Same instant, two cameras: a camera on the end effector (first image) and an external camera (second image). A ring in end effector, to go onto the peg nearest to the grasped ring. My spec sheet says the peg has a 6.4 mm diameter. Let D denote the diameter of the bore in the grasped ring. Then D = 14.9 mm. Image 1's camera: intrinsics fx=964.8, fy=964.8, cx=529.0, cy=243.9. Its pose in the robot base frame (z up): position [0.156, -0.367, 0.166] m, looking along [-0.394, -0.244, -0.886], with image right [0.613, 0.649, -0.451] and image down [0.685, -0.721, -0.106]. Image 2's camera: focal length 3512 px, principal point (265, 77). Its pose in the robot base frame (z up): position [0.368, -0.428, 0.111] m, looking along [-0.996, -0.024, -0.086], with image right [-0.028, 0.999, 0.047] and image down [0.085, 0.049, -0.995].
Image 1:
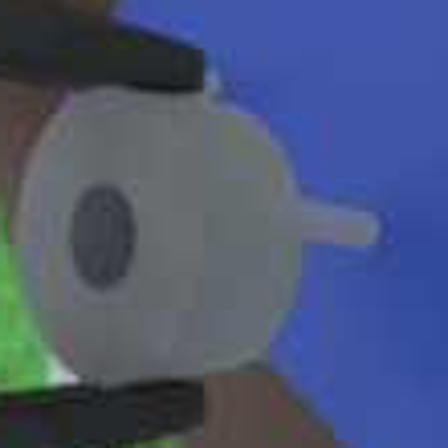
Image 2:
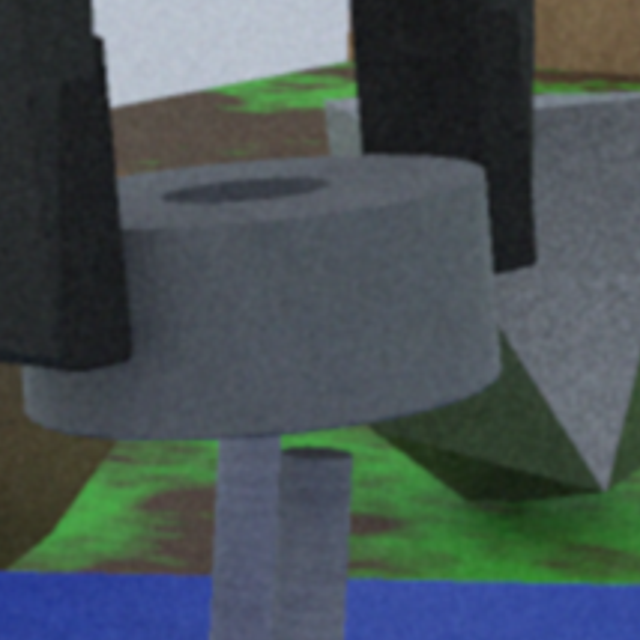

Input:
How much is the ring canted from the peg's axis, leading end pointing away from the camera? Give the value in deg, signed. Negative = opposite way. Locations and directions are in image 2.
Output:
+1
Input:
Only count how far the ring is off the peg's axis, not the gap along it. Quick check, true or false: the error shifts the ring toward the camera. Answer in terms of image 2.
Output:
True
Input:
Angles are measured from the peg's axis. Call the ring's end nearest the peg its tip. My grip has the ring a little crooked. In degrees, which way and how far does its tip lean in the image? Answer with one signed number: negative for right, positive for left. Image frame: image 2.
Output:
-8°
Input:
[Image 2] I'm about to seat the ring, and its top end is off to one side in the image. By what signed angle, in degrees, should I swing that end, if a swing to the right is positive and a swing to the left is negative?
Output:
8°
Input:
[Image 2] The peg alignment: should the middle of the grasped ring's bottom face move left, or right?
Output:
Right
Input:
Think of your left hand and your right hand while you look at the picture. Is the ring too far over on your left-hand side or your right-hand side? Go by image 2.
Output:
It's too far over on the left-hand side.
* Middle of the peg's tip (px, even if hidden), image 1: (242, 206)
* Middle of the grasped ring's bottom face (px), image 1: (206, 237)
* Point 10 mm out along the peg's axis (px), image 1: (194, 196)
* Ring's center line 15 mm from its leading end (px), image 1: (119, 236)
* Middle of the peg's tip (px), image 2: (316, 452)
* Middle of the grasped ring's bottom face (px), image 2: (263, 390)
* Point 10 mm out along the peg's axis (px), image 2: (321, 341)
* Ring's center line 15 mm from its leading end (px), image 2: (248, 221)
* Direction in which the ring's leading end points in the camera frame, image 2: [0.09, 0.99, 0.10]
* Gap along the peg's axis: 5.9 mm
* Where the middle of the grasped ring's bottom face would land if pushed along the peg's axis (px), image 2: (260, 456)
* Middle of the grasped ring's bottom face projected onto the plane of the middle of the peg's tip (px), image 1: (234, 241)
